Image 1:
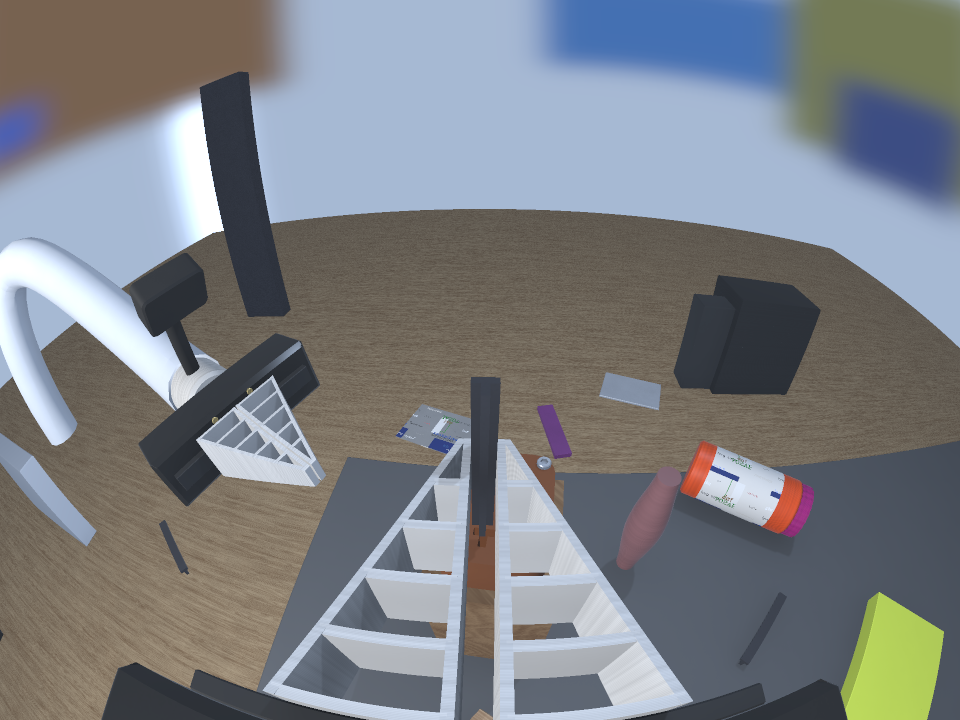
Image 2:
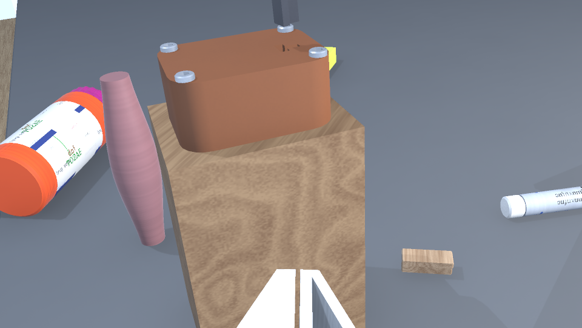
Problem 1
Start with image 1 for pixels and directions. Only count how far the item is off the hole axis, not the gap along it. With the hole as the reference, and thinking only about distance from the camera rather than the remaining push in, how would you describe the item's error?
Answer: Closer to the camera than the target
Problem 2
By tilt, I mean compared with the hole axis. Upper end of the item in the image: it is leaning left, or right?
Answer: right
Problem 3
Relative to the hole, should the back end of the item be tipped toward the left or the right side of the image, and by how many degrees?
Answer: Toward the left side, 2 degrees
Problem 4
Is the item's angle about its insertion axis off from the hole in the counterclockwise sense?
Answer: Yes.
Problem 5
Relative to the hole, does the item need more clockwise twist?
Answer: Yes.
